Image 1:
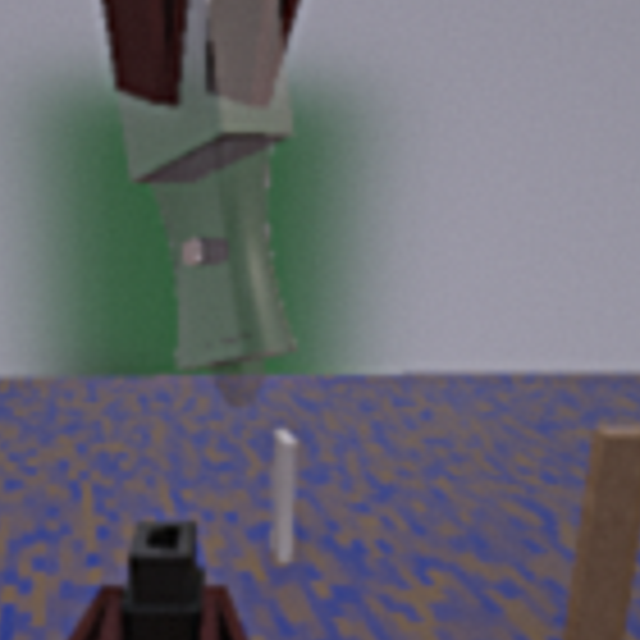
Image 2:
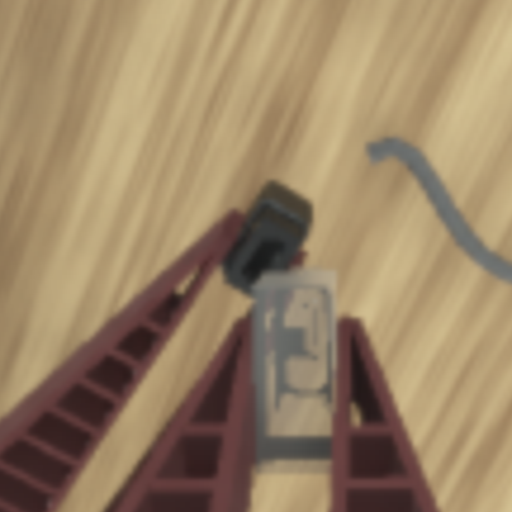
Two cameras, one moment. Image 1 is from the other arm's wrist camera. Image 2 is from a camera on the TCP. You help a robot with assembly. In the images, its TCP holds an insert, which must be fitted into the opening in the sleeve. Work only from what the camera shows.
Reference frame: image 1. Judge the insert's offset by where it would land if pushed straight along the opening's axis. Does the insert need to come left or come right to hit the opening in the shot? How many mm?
Left, 11.6 mm
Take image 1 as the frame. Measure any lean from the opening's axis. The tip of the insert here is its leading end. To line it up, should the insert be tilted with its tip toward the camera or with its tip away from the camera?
Tilt it 13° with its tip away from the camera.
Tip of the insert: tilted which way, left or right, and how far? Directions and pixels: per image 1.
7° to the right
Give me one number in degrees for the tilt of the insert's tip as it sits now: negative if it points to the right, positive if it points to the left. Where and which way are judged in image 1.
-7°
